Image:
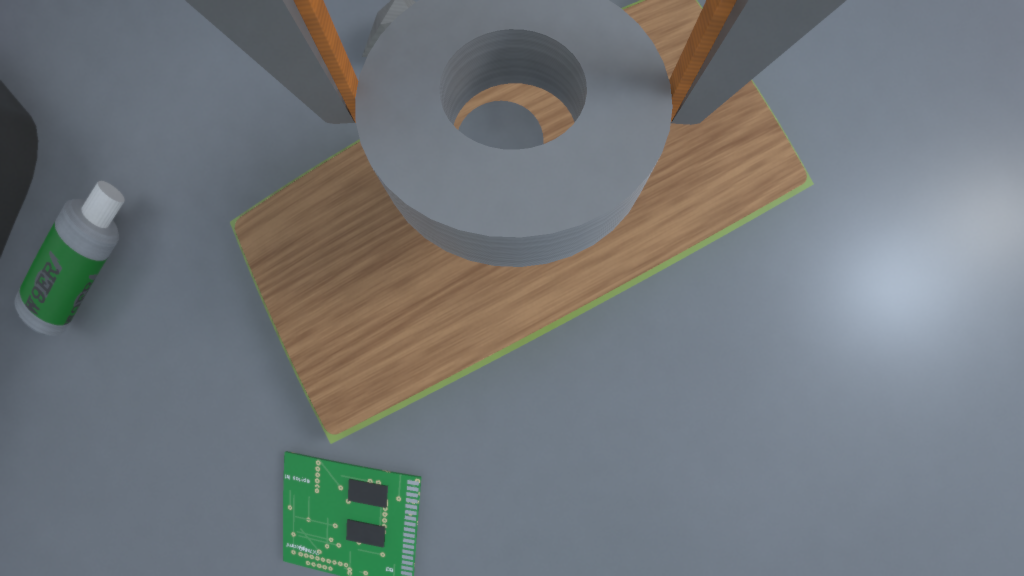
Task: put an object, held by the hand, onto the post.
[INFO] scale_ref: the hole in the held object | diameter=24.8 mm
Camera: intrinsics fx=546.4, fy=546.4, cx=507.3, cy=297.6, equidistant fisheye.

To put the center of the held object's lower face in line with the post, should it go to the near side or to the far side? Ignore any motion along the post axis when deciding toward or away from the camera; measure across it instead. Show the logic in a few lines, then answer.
Bottom at (514, 134), post at (499, 140)
Gap along the axis ≈ 6.7 mm
Pushed straight on, it lands at (516, 145)
Its miss has a component of 7.8 px to the near side
Scale that way ≈ 4.48 px/mm
Offset = 7.8 / 4.48 = 1.7 mm
=> Far side
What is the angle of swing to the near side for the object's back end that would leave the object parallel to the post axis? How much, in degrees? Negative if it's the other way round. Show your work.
If it were straight, the object would be seen about 19° from end-on
It's seen about 28° from end-on
Its back end leans 28 - 19 = 9° to the far side, so its bottom points to the near side
=> 9
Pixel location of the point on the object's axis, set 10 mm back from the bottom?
(513, 109)
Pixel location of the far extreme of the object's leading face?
(489, 31)
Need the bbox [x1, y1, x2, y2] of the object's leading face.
[380, 30, 649, 266]
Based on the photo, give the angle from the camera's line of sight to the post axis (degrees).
19
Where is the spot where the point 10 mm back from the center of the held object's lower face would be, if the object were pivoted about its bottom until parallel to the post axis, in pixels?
(511, 116)
